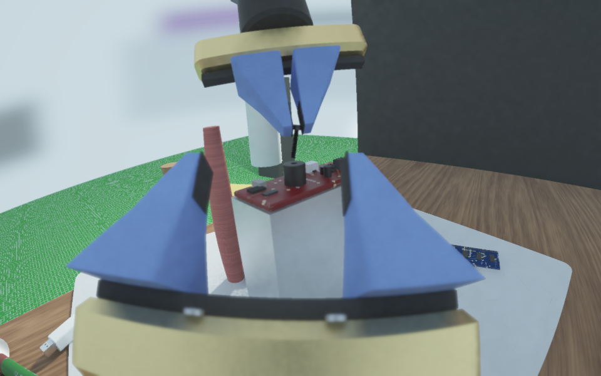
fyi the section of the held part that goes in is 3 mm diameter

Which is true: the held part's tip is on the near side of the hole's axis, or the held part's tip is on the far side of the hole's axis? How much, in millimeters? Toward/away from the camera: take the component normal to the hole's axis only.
Hard to tell from this view: probably between 7 mm to the near side and 4 mm to the far side. I'd look again from closer, or from another side.
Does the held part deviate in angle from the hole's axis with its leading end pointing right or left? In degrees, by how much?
Left, 11°
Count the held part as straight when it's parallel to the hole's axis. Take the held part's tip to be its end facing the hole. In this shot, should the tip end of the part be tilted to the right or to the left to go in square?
It should be tilted to the right.
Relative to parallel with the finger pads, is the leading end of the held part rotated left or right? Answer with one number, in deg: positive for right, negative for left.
-15
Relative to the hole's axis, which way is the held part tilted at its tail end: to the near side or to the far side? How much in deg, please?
Hard to tell from this view: probably between 9° to the near side and 21° to the far side. I'd look again from closer, or from another side.
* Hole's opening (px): [294, 163]
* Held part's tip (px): [292, 157]
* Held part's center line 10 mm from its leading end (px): [295, 141]
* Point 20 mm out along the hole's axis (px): [291, 129]
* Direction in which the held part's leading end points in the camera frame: [-0.13, 0.95, 0.29]
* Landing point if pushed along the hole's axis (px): [293, 164]
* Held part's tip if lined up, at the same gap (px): [293, 156]
